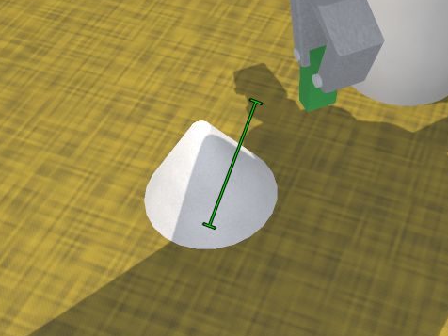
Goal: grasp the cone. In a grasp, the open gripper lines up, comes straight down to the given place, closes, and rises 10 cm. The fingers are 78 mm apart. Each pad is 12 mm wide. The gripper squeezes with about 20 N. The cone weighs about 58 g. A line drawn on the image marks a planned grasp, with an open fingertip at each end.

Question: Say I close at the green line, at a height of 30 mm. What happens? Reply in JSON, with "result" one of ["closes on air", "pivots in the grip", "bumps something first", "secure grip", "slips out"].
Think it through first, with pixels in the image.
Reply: Open fingertips: [209, 225] and [256, 101]
Way in: clear.
The fingers overlap it by 11 mm from their tips.
They meet a corner or a slope.
That's too steep for friction to hold.
Answer: {"result": "slips out"}
